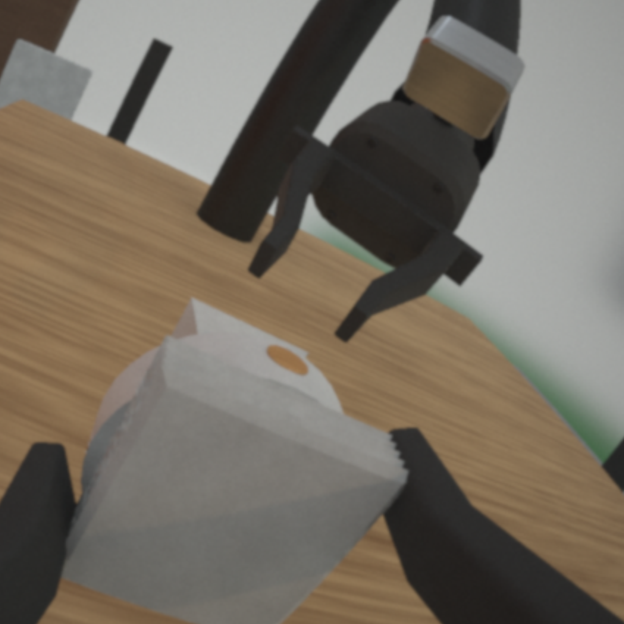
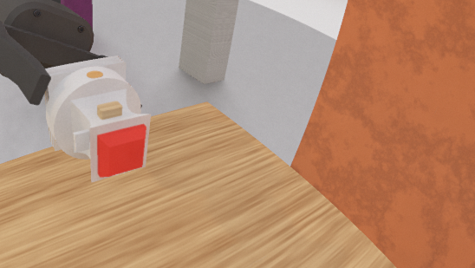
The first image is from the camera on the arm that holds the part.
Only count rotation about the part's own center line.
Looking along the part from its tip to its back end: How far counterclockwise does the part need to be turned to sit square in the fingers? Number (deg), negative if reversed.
-29
